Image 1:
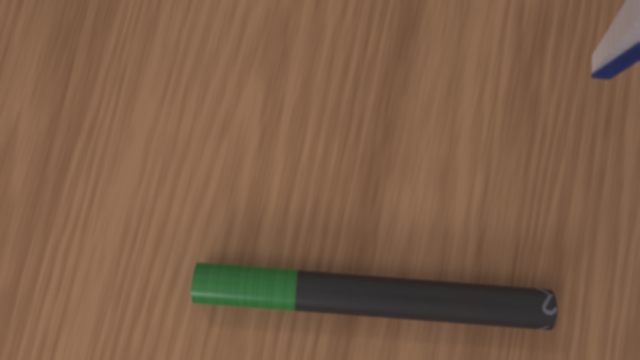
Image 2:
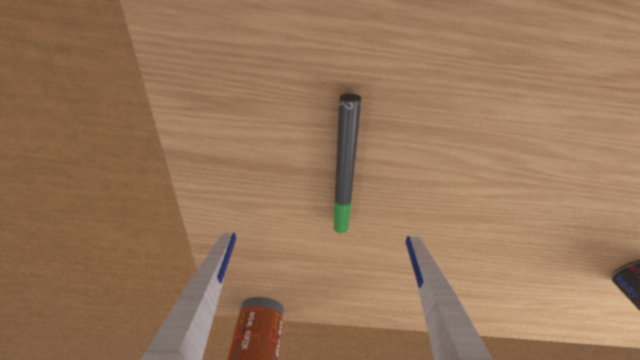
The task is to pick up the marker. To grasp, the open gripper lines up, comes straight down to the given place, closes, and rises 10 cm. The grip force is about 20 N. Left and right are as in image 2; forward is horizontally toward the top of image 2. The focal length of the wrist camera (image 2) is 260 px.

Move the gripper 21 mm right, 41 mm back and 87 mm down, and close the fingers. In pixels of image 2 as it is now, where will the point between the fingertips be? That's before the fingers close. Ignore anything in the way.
[346, 185]

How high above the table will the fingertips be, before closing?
24 mm

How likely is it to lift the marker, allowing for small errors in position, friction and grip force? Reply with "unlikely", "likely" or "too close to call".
unlikely

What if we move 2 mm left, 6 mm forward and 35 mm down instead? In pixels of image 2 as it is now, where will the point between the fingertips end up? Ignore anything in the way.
[317, 180]

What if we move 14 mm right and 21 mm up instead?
[354, 278]

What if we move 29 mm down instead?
[321, 197]

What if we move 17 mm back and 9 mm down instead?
[320, 243]

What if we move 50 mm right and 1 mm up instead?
[425, 240]

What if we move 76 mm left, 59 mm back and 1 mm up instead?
[199, 297]

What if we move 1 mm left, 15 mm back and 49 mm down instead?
[320, 192]

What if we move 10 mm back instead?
[320, 250]
